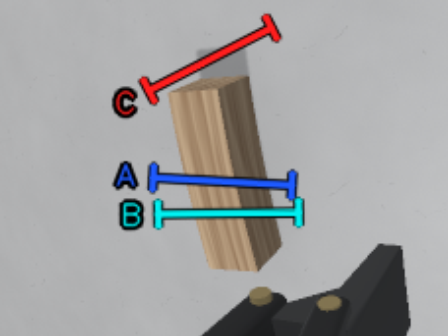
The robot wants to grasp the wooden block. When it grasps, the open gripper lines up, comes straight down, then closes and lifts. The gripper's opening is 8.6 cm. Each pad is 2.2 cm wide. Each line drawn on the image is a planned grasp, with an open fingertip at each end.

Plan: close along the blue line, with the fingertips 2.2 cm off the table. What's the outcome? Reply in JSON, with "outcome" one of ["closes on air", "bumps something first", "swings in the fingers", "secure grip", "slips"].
{"outcome": "secure grip"}
